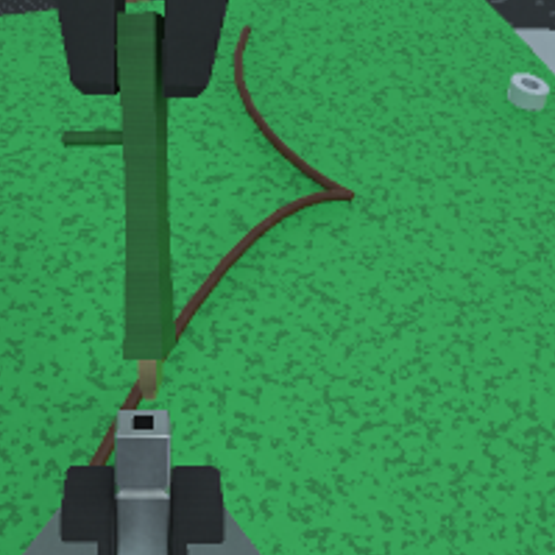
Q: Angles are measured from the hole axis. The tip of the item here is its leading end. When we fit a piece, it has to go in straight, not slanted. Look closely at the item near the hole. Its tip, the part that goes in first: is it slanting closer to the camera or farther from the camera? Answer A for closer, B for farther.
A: A

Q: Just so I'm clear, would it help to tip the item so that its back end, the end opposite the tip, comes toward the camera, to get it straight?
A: Yes

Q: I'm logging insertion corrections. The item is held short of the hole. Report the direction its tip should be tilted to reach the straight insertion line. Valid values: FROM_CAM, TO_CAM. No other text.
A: FROM_CAM

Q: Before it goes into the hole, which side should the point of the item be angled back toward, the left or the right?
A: It should be angled back toward the left.

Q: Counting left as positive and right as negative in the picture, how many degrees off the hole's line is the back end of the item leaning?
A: 2°

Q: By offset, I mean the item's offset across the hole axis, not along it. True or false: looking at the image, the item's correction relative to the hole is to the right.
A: False

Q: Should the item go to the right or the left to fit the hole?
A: It should go to the left.
